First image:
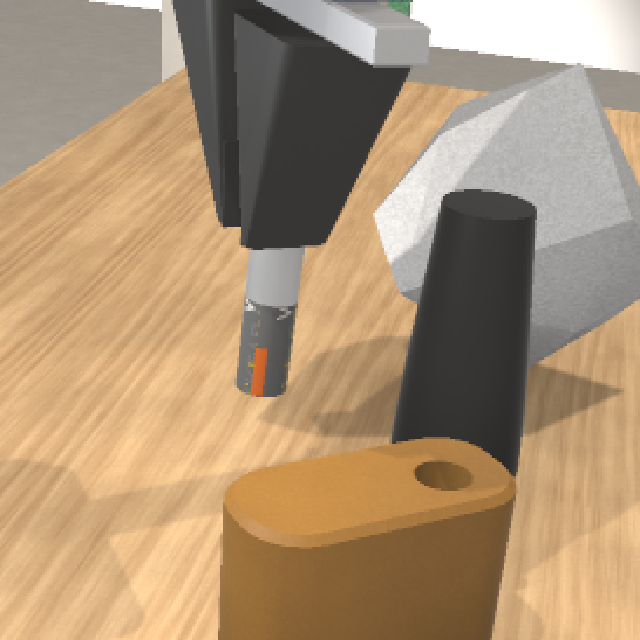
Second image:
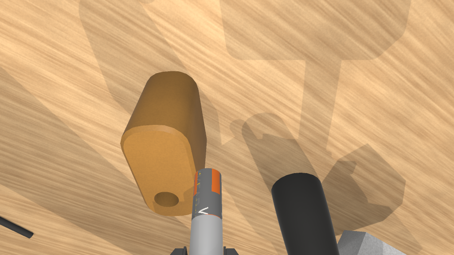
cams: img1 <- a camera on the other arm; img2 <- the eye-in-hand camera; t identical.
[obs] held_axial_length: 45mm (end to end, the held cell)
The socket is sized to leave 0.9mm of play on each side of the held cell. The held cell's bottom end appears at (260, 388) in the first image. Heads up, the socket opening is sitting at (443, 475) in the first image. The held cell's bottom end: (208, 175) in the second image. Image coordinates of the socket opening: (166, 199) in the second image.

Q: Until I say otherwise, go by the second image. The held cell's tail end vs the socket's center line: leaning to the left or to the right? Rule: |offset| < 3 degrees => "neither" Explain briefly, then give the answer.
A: Leading end at (208, 175)
30 mm back along its center line: (206, 253)
If it were straight, that would be at (203, 250)
The difference has a component of 3.4 px to the right
At about 3.24 px/mm, that's 3.4 / 3.24 = 1.0 mm
Its tail end leans asin(1.0 / 30) = 2° that way, so its leading end points to the left
Answer: neither
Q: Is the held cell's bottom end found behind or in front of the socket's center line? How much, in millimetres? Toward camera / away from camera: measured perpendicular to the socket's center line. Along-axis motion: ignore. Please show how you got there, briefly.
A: The second image: leading end at (208, 175), socket at (166, 199)
The first image: leading end at (260, 388), socket at (443, 475)
Let g be the gap along the axis, d the offset away from the second image's camera, and s the offset to the right in the second image
s ≈ 16.6 mm
In the second image it looks -11.2 mm out along the axis: 0.81 g + 0.59 d - 0.04 s = -11.2
In the first image it looks -39.5 mm across the axis (right is positive): 0.94 d - 0.35 s = -39.5
Solving: g = 13.1 mm, d = -35.8 mm
Answer: In front, 35.8 mm
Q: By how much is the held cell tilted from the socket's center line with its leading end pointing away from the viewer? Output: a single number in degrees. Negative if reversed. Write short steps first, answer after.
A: Leading end at (208, 175)
30 mm back along its center line: (206, 253)
If it were straight, that would be at (203, 250)
The difference has a component of 3.5 px away from the viewer
At about 1.66 px/mm, that's 3.5 / 1.66 = 2.1 mm
Its tail end leans asin(2.1 / 30) = 4° that way, so its leading end points toward the viewer
Answer: -4
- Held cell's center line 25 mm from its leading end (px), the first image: (274, 271)
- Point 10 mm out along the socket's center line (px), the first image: (449, 433)
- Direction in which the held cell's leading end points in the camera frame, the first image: [-0.15, 0.88, 0.45]
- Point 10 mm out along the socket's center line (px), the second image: (163, 216)
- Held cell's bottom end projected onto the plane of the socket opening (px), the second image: (209, 152)
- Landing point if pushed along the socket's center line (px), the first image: (257, 444)
